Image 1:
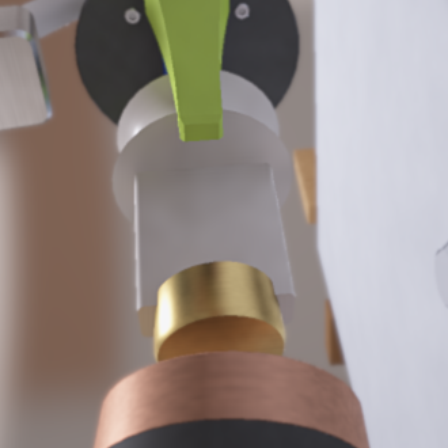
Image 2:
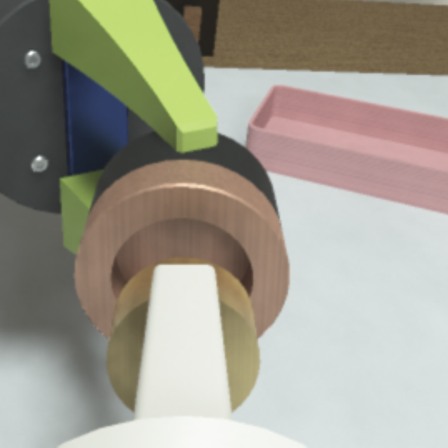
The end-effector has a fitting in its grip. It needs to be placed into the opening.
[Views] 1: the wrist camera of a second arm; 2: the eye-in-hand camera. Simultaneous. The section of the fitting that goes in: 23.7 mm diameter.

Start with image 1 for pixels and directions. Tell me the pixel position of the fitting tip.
(221, 354)
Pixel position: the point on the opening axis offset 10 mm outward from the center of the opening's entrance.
(232, 362)
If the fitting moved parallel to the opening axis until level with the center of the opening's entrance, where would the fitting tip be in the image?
(220, 423)
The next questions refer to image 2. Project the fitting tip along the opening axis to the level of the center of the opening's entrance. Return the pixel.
(185, 271)
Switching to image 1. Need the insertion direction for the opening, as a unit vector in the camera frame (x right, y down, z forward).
[0.00, 0.62, -0.78]
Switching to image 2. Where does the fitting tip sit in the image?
(183, 317)
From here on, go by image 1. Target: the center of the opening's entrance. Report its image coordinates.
(232, 421)
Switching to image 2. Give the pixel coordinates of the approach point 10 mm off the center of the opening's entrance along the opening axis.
(180, 317)
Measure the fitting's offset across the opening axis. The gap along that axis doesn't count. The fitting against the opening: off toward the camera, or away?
toward the camera
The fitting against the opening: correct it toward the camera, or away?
away
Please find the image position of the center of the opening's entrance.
(182, 280)
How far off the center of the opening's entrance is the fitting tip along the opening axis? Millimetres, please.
12.0 mm
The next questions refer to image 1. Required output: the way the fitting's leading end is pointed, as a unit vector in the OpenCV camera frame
[0.11, 0.61, -0.79]
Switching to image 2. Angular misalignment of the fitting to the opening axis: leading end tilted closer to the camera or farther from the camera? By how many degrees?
6° farther
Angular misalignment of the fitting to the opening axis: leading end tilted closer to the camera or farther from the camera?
farther
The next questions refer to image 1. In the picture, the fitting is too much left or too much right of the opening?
Too much left
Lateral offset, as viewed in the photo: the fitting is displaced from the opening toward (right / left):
Left
